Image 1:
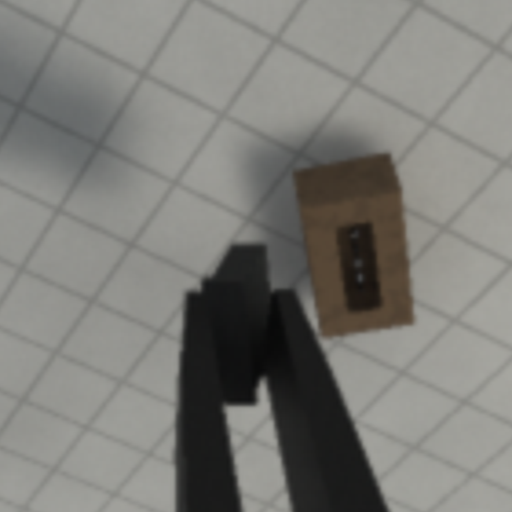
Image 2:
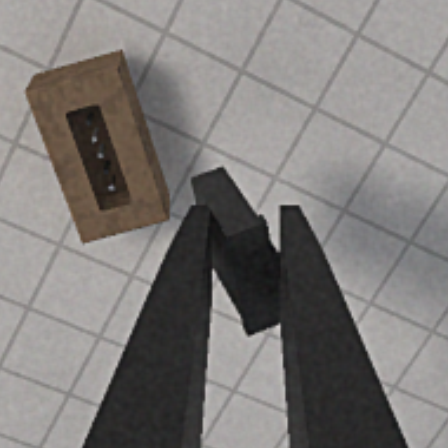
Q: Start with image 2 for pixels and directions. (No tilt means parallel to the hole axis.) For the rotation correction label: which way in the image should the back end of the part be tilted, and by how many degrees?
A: Left, 18°
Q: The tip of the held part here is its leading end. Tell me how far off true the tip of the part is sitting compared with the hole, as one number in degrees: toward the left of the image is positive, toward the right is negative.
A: 18°
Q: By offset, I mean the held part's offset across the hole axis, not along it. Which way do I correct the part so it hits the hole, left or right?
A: left
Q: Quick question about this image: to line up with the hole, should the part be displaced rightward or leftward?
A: It should be displaced leftward.
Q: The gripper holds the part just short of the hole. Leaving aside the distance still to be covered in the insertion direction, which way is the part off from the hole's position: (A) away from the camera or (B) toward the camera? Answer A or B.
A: A
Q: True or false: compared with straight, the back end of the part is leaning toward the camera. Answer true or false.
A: false
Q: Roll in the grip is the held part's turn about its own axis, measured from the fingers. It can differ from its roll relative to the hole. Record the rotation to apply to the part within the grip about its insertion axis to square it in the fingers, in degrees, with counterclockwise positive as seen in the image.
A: -9°
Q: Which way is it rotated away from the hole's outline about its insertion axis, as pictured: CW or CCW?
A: CW
